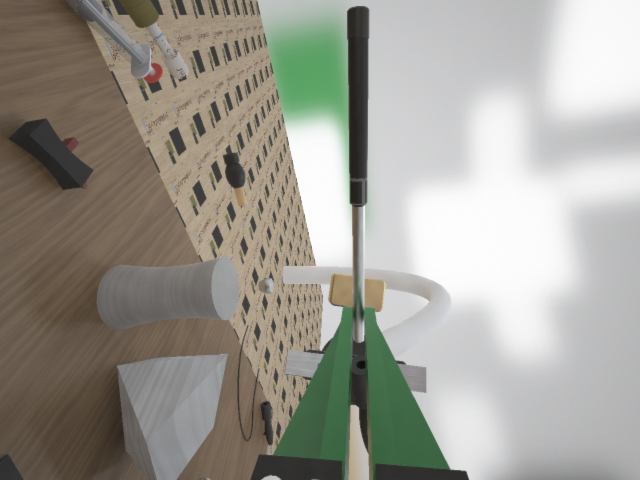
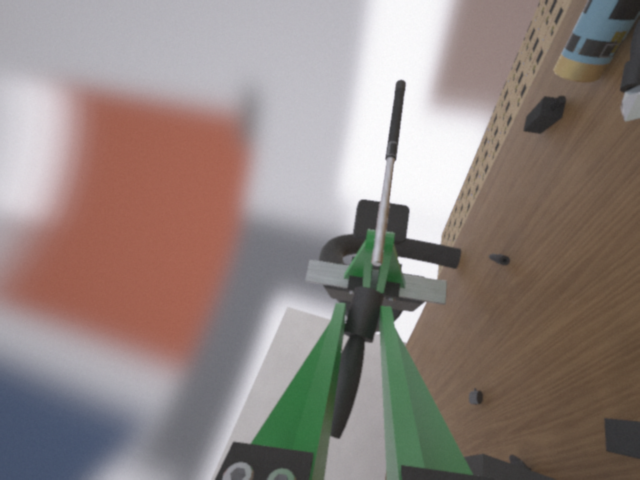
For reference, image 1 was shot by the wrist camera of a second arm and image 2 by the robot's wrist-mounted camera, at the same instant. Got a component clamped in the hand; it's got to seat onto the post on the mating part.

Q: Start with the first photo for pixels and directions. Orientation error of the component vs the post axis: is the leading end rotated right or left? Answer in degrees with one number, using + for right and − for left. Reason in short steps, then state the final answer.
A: Leading end at [361, 364]
20 mm back along its center line: [366, 394]
If it were straight, that would be at [361, 394]
The difference has a component of 4.3 px right
At about 1.9 px/mm, that's 4.3 / 1.9 = 2.3 mm
Its tail end leans asin(2.3 / 20) = 7° that way, so its leading end points left
So: -7

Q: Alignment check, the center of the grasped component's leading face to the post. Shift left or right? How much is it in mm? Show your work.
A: Leading end at [361, 364], post at [358, 339]
Gap along the axis ≈ 15.4 mm
Pushed straight on, it lands at [361, 339]
Its miss has a component of 3.3 px right
Scale that way ≈ 2.04 px/mm
Offset = 3.3 / 2.04 = 1.6 mm
So: Left, 1.6 mm
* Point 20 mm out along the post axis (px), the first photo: [358, 371]
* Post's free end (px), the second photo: [376, 264]
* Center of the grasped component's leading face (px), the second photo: [369, 292]
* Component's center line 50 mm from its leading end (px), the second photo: [340, 402]
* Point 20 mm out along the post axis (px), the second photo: [371, 302]
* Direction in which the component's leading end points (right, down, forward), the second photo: [0.31, -0.85, 0.42]
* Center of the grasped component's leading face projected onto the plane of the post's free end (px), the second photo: [373, 263]
